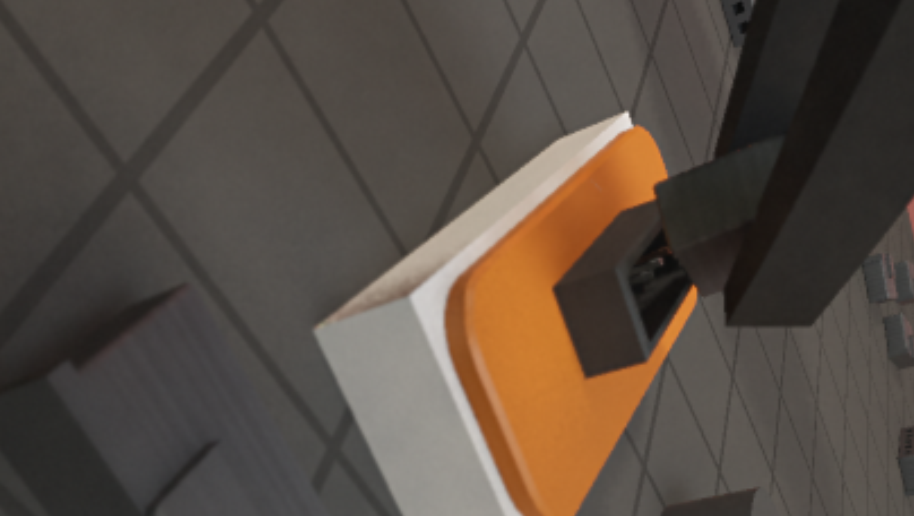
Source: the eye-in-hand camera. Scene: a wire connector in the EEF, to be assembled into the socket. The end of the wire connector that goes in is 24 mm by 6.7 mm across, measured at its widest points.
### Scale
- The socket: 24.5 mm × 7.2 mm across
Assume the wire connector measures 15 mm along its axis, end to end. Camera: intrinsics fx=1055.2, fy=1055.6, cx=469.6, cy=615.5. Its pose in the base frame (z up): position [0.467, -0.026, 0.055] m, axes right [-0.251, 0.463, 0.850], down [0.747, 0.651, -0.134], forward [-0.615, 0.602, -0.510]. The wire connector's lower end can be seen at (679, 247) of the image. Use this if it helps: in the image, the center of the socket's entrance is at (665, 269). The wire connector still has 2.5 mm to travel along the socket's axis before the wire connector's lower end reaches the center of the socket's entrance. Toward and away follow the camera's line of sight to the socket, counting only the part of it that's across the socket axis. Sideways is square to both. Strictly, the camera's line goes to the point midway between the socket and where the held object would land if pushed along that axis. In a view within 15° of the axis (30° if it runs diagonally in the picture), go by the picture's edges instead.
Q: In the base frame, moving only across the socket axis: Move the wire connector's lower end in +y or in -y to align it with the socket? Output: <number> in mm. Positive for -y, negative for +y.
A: -2.4

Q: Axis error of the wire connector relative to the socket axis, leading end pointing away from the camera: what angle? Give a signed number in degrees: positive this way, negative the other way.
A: -11

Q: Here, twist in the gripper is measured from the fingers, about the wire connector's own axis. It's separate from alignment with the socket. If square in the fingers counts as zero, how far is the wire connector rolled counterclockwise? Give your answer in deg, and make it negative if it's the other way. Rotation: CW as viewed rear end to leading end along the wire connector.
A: 20

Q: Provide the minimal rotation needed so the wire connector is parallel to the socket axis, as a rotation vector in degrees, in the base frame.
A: [3, 11, 0]

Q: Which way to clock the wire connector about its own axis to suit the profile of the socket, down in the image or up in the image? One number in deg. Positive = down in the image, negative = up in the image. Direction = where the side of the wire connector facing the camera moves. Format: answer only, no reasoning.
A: 27

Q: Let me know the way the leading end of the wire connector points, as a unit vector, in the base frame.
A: [0.20, -0.05, -0.98]

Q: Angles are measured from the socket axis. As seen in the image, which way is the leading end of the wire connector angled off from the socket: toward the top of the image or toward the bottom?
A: bottom

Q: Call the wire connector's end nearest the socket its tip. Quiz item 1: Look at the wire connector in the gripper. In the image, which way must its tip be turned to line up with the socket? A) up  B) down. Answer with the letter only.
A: A

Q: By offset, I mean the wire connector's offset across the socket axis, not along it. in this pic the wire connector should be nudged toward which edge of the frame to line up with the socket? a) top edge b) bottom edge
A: b

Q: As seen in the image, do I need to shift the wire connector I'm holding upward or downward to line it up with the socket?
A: downward

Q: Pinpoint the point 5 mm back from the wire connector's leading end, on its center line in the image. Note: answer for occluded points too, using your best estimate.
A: (727, 229)

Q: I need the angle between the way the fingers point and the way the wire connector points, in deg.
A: 67

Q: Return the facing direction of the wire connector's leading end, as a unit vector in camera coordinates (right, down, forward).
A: [-0.91, 0.24, 0.35]

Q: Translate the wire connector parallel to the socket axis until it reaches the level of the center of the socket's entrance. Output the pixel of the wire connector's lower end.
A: (656, 254)

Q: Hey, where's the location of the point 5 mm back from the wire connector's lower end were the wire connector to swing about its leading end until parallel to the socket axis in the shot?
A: (726, 231)
